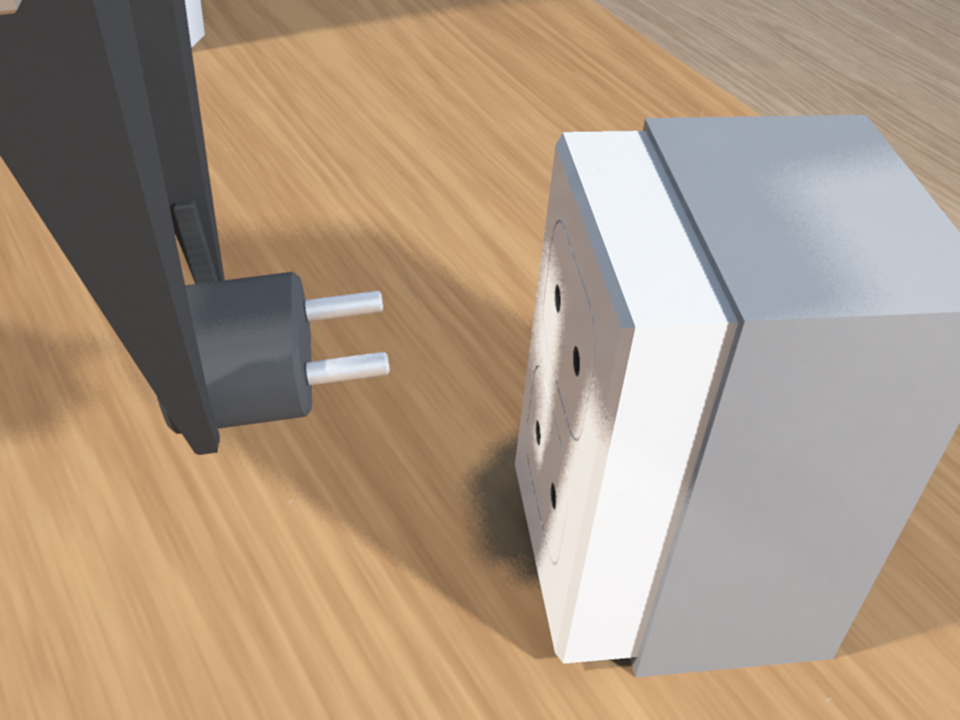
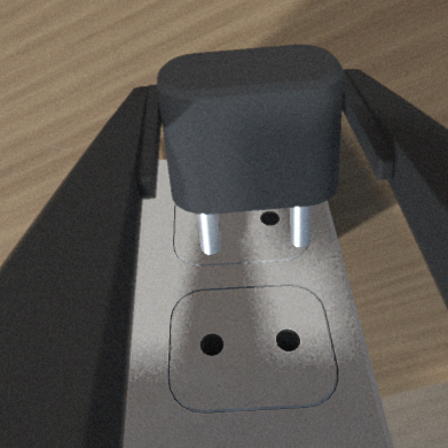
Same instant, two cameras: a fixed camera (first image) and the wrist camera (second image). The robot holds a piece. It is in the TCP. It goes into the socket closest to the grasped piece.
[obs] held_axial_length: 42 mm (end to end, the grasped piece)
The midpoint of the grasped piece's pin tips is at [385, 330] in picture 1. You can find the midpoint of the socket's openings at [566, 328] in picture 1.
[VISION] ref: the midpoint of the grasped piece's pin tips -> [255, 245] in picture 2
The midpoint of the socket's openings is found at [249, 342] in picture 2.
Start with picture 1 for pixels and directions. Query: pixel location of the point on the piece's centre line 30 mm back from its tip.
[231, 351]
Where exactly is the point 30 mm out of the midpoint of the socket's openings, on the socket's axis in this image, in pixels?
[416, 335]
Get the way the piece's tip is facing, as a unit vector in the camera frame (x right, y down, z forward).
[0.99, -0.13, 0.06]
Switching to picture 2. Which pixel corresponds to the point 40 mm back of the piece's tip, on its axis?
[248, 76]
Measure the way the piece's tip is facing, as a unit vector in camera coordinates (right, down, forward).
[0.08, 0.87, 0.48]
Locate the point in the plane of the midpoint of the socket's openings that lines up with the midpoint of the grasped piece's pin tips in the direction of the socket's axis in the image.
[259, 339]
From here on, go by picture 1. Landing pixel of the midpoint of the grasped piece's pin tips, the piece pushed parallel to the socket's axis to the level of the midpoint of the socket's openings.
[563, 323]
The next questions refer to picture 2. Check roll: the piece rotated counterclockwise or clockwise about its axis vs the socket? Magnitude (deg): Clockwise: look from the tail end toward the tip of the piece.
Counterclockwise, 1°
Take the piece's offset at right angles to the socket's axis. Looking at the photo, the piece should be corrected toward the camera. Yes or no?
Yes
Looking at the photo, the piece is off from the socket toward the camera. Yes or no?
No
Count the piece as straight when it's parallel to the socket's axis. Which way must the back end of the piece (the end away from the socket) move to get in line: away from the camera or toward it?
Toward it
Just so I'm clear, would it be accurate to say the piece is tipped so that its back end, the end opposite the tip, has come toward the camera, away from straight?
No
